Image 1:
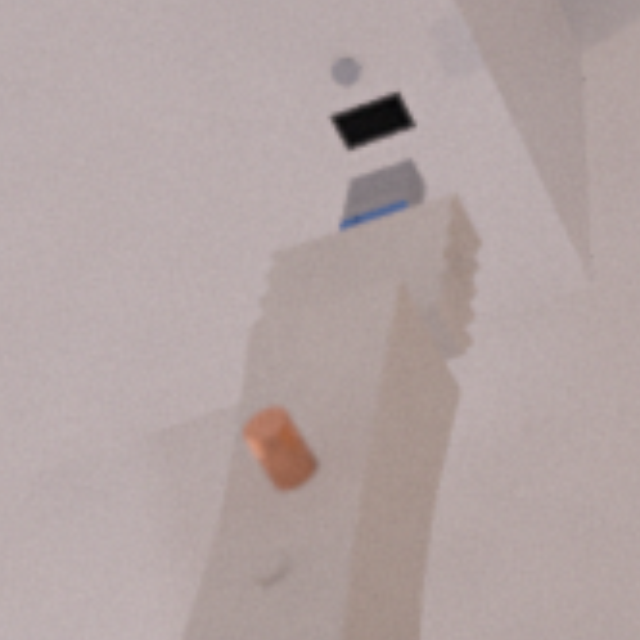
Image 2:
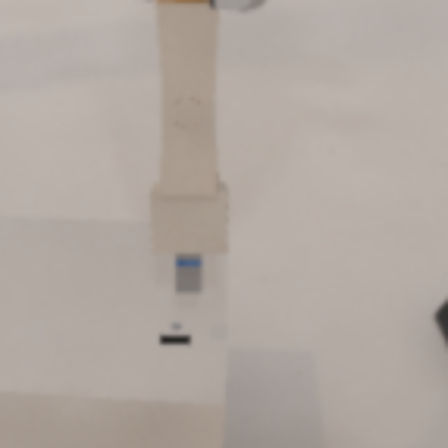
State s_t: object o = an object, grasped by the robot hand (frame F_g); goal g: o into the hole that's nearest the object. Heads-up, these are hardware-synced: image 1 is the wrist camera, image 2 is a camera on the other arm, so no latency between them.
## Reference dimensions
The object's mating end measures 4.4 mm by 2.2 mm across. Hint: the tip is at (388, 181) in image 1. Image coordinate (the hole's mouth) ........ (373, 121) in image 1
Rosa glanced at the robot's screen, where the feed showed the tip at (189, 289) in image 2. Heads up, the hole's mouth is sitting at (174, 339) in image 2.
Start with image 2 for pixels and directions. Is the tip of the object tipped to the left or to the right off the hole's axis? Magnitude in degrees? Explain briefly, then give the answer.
Tip at (189, 289)
30 mm back along its center line: (189, 119)
If it were straight, that would be at (195, 119)
The difference has a component of 6.7 px to the left
At about 6.44 px/mm, that's 6.7 / 6.44 = 1.0 mm
Its rear end leans asin(1.0 / 30) = 2° that way, so its tip points to the right
Final answer: right, 2 deg
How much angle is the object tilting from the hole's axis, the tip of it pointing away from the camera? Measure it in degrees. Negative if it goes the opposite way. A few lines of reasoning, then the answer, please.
If it were straight, the object would be seen about 62° from end-on
It's seen about 62° from end-on
Its rear end leans 62 - 62 = 0°
Final answer: 0
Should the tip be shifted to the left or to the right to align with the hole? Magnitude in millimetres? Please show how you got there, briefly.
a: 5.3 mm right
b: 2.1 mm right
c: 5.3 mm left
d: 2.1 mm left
Tip at (189, 289), hole at (174, 339)
Gap along the axis ≈ 9.7 mm
Pushed straight in, it lands at (186, 339)
Its miss has a component of 11.9 px to the right
Scale that way ≈ 5.78 px/mm
Offset = 11.9 / 5.78 = 2.1 mm
Final answer: d
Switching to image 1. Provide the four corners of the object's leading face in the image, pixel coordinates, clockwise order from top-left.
(350, 178), (412, 157), (426, 184), (364, 205)
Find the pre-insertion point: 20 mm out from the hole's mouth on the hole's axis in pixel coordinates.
(350, 289)
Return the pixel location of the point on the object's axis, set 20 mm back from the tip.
(353, 373)
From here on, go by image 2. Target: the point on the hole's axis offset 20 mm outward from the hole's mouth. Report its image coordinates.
(178, 234)
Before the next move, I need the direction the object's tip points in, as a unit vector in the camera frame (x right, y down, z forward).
[0.02, 0.89, 0.46]
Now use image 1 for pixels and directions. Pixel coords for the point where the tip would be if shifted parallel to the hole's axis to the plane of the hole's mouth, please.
(397, 106)
